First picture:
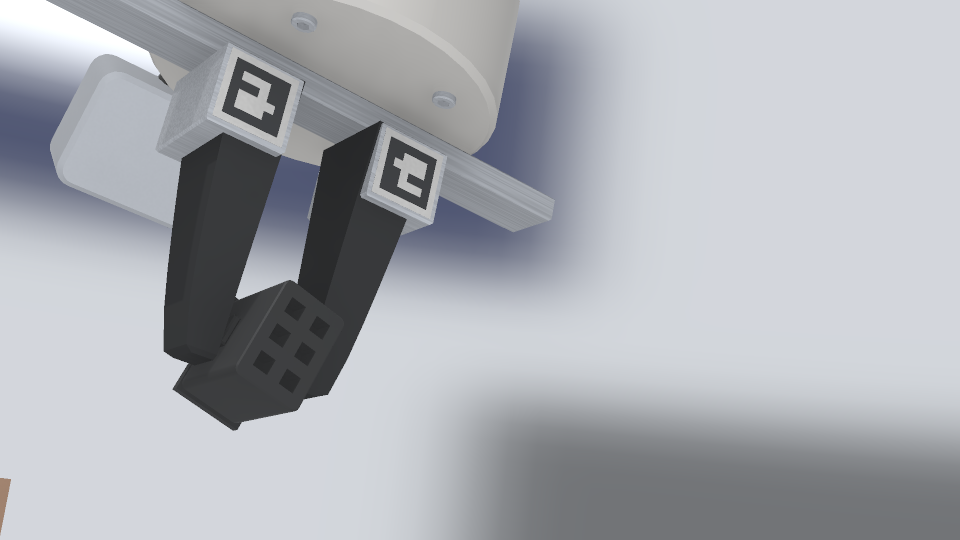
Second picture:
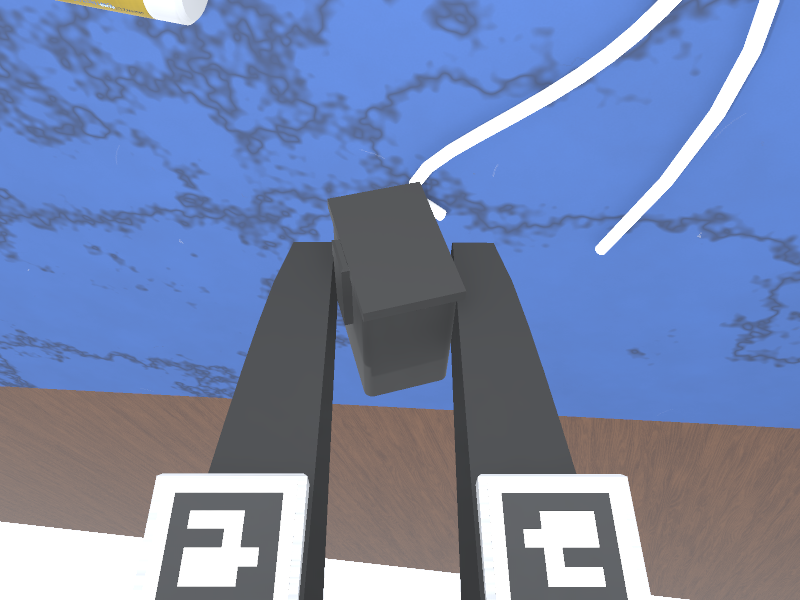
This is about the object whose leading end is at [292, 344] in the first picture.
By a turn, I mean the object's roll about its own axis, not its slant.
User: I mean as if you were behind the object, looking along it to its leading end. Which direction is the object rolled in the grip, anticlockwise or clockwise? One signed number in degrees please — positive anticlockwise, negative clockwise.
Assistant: +16
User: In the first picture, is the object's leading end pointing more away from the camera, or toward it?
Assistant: toward
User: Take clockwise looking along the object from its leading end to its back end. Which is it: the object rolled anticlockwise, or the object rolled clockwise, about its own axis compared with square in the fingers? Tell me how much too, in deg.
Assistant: clockwise, 16°
